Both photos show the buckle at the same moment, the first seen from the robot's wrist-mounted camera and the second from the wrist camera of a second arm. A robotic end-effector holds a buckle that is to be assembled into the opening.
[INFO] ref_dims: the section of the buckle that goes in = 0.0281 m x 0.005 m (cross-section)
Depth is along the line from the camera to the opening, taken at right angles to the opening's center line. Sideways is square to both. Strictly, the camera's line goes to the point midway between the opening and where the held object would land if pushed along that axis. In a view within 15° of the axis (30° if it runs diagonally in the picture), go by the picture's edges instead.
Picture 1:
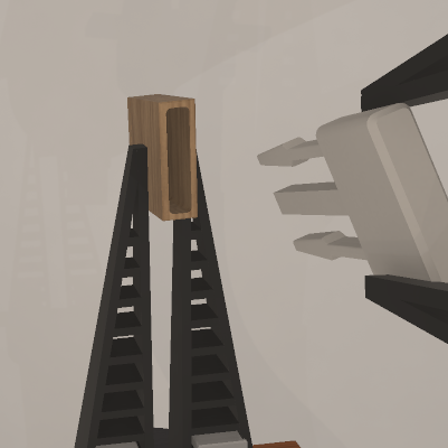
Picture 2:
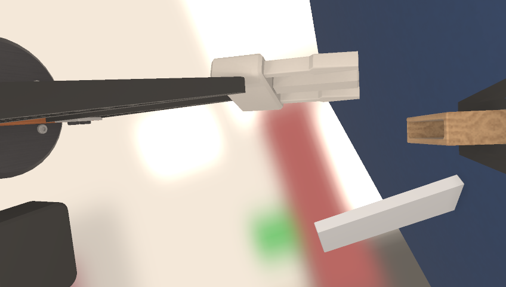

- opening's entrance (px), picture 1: [179, 161]
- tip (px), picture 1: [286, 199]
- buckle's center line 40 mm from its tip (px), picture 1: [400, 196]
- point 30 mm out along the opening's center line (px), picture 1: [224, 180]
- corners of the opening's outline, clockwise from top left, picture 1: [165, 108], [189, 106], [191, 212], [169, 214]
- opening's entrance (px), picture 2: [423, 129]
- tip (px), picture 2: [358, 77]
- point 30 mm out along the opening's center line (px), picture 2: [335, 132]
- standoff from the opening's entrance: 23.0 mm
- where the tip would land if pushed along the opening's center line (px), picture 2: [432, 73]
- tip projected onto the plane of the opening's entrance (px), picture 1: [243, 182]
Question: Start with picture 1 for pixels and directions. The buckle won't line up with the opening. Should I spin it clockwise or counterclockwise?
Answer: Spin it 17° clockwise.
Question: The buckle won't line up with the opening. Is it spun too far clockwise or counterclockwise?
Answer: It's spun 17° too far counterclockwise.
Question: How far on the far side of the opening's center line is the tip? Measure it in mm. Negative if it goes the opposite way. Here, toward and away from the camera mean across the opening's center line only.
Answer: 19.5
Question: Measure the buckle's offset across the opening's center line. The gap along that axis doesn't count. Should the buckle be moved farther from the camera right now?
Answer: No
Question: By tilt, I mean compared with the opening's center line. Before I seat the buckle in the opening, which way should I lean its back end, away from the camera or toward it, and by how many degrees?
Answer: Away from the camera, by 6 degrees.
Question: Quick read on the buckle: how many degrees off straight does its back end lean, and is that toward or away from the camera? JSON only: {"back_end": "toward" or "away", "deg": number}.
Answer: {"back_end": "toward", "deg": 6}
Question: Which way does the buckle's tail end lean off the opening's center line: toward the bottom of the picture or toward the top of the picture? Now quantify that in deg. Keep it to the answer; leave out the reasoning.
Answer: up, 11 degrees
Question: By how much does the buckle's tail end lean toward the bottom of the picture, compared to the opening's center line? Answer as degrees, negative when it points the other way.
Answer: -11
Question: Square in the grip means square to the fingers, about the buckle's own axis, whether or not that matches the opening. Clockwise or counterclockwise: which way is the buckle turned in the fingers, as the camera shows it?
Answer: counterclockwise
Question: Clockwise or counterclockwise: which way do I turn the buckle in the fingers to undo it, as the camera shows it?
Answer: clockwise
